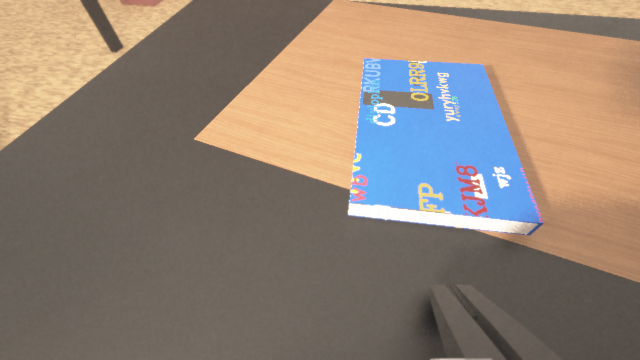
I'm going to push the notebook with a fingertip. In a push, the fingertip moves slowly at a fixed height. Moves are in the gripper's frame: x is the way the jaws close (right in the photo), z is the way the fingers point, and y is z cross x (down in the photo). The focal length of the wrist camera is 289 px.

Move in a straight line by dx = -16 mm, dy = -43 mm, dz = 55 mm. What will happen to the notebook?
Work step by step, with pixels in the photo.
The push goes from [448, 288] to [390, 167].
In the photo, it goes mostly up.
The center of mass is at [427, 126].
The push's line passes left of the center of mass.
Pushing up, left of the center of mass, turns it clockwise.
Answer: It slides, and turns clockwise by about 10° (seen from above).
